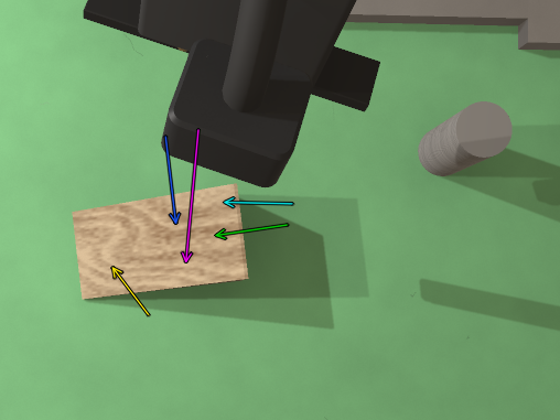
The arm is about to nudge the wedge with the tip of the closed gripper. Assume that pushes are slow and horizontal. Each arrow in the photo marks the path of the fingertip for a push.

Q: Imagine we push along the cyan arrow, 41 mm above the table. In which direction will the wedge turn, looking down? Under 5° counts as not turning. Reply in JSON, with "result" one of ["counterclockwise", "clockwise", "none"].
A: {"result": "counterclockwise"}

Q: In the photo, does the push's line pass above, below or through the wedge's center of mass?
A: Above it

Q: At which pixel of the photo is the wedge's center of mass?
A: [180, 241]

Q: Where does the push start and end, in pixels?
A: From [292, 203] to [224, 202]
